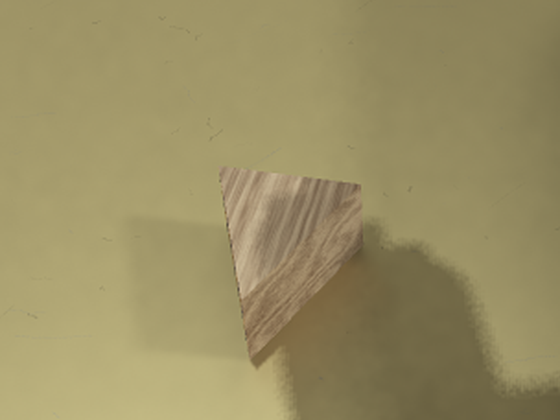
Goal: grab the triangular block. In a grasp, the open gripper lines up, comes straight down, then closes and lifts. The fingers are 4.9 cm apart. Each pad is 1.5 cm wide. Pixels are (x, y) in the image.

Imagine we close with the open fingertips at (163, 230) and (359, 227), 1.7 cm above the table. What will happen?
It's held firmly, and lifts cleanly.
